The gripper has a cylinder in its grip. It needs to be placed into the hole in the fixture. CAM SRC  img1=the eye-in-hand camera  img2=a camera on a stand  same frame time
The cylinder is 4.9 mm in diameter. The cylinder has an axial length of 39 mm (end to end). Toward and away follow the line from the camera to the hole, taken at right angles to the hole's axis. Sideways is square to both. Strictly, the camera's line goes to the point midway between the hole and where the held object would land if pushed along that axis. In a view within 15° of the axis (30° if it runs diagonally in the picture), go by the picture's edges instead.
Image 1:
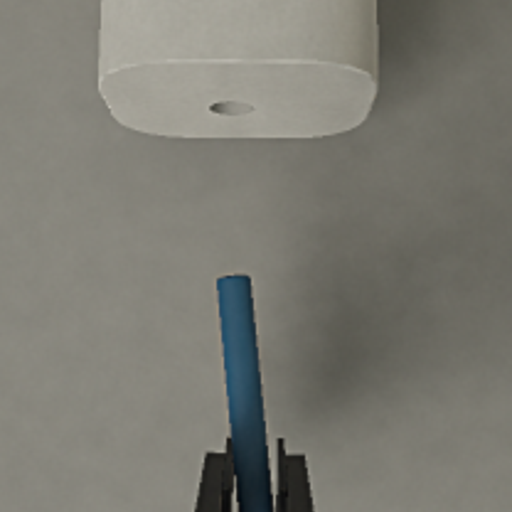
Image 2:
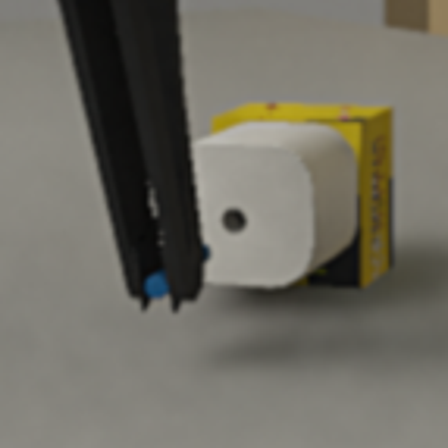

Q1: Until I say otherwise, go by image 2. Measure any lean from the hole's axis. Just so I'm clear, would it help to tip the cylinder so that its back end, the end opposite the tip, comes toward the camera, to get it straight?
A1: No

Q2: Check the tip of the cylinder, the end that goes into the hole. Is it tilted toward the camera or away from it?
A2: Away from it

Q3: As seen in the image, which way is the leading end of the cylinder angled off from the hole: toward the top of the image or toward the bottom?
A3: top

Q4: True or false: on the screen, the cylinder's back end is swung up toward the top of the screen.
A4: False
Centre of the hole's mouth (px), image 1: (231, 108)
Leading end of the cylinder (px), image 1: (233, 277)
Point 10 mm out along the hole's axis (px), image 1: (230, 176)
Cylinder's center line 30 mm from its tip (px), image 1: (254, 494)
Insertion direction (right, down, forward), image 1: [0.02, -0.98, 0.19]
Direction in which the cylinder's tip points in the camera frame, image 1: [-0.09, -0.98, 0.19]
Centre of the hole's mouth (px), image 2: (234, 220)
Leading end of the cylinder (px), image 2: (201, 252)
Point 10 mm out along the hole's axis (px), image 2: (220, 228)
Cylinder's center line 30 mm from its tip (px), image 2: (167, 279)
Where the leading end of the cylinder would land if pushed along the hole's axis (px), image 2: (236, 233)
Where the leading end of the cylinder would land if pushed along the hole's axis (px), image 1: (235, 114)
